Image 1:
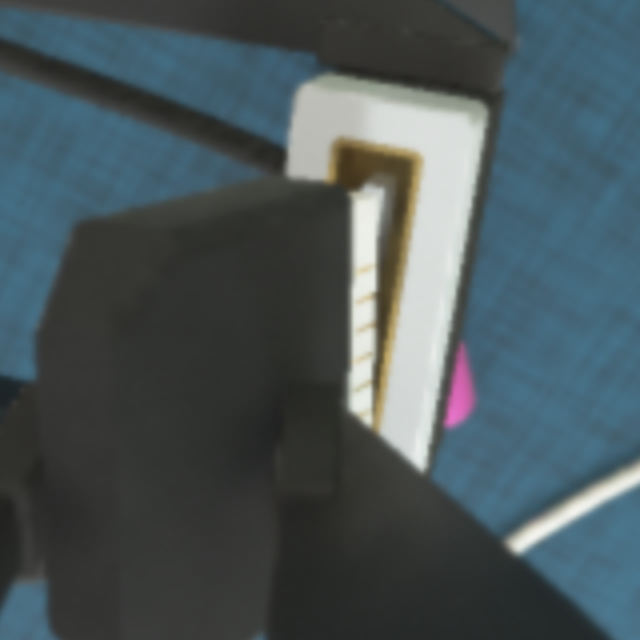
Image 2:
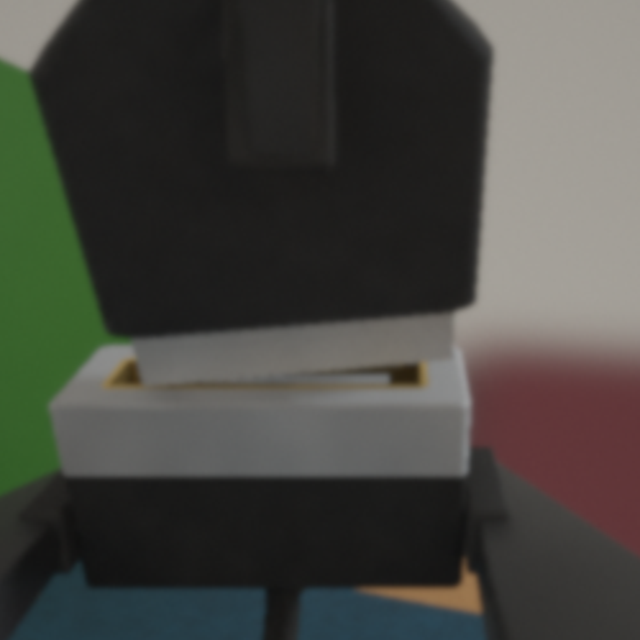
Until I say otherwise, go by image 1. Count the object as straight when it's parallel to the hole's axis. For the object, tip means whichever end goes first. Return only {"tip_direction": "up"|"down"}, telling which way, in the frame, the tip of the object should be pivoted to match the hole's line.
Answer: {"tip_direction": "up"}
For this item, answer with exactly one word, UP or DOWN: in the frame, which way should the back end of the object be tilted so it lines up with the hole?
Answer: DOWN
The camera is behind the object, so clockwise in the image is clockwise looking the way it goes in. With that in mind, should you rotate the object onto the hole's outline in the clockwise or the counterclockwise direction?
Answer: Rotate it in the clockwise direction.
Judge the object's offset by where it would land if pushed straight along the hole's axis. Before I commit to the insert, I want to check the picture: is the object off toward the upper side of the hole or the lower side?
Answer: It's off toward the lower side in the picture.
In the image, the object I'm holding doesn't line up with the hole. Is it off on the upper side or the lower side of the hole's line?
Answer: lower
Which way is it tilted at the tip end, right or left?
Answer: right
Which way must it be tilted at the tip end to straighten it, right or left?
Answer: left
